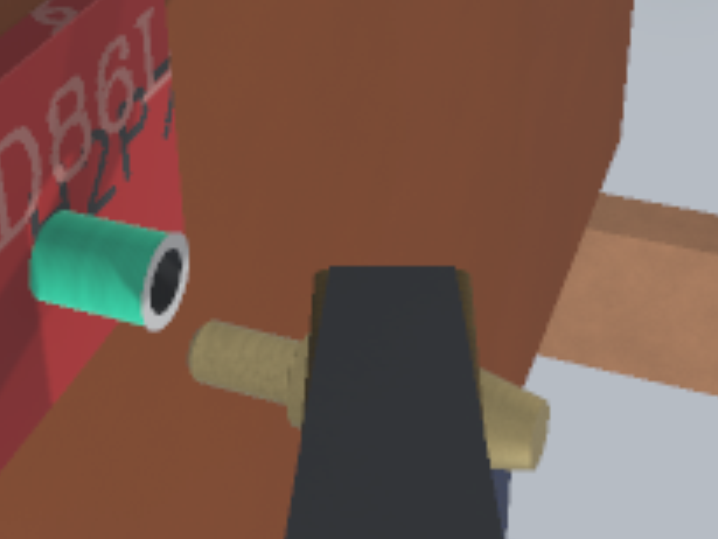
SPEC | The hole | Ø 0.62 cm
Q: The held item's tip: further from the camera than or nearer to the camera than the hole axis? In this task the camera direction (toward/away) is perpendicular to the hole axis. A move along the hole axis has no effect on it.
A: Nearer

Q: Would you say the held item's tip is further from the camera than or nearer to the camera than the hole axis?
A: Nearer

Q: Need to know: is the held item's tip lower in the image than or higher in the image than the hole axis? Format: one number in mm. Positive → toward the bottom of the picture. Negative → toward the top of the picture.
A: +5

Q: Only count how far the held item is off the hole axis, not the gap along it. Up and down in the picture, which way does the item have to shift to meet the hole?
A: Up

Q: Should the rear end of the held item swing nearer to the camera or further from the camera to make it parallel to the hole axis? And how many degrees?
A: Further, 4°

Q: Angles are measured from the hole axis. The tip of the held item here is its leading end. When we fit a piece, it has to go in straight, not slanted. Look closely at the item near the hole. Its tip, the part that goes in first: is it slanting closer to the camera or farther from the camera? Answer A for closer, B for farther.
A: B
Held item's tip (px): (198, 348)
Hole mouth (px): (165, 281)
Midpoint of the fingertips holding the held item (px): (392, 359)
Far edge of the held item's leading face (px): (207, 350)
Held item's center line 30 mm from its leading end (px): (517, 429)
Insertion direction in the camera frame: [-0.94, -0.13, 0.30]
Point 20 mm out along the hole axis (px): (366, 327)
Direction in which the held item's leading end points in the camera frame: [-0.92, -0.11, 0.37]
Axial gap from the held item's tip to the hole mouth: 6 mm
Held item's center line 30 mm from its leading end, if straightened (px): (522, 428)
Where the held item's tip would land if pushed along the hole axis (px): (143, 335)
